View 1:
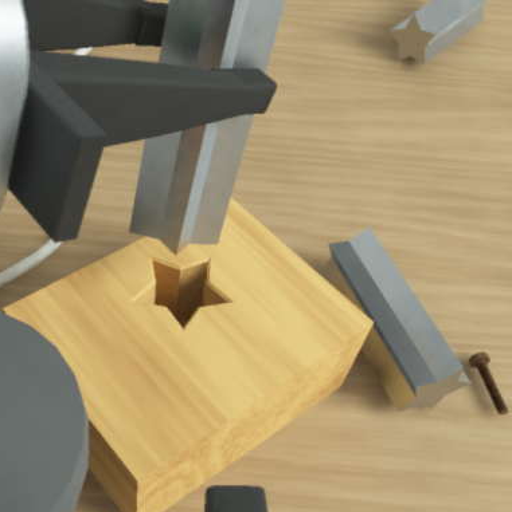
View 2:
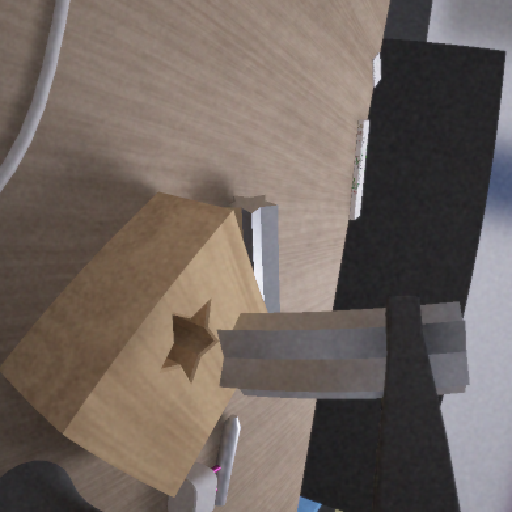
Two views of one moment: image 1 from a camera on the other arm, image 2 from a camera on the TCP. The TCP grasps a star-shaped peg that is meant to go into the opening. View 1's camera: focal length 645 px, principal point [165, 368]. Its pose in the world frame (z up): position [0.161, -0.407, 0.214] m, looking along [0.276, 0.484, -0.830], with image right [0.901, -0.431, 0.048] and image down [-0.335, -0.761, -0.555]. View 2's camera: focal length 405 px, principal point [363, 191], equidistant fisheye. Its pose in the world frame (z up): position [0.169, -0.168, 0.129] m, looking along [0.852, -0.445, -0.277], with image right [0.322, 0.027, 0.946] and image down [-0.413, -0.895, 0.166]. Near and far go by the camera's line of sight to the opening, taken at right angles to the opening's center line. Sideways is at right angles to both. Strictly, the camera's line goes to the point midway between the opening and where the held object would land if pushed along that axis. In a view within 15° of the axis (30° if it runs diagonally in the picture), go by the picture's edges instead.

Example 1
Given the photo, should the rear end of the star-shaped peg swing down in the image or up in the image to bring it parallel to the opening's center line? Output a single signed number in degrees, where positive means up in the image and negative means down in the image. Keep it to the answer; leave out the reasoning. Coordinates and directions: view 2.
-18

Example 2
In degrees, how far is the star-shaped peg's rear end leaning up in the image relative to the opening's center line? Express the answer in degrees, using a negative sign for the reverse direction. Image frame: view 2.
18

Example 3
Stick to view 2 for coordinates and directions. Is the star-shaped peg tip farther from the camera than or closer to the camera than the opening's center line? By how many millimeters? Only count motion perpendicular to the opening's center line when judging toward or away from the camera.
closer, 6 mm

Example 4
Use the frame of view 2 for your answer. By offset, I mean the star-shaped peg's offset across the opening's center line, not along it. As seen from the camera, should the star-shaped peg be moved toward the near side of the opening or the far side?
far
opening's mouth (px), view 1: [181, 288]
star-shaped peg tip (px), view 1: [172, 231]
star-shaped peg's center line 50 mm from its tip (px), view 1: [208, 72]
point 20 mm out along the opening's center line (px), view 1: [185, 248]
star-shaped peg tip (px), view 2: [235, 355]
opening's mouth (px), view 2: [191, 342]
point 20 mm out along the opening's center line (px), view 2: [235, 361]
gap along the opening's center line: 22 mm
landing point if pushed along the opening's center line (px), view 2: [184, 333]
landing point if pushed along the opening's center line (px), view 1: [169, 277]

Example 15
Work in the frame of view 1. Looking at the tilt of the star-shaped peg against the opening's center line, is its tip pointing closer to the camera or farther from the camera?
closer

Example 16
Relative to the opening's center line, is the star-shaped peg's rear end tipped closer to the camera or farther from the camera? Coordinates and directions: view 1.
farther
